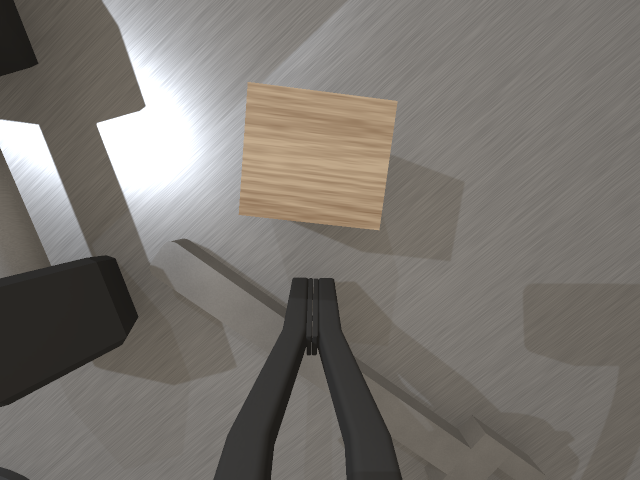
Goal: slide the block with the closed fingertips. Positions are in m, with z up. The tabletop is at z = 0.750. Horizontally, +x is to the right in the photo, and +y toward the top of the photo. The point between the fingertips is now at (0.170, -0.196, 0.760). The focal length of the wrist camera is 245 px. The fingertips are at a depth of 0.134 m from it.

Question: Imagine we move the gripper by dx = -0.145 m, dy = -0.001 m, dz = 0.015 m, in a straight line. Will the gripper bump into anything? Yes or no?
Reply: Yes

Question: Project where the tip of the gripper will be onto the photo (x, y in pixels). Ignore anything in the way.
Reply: (8, 303)

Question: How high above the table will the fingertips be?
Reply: 0.025 m
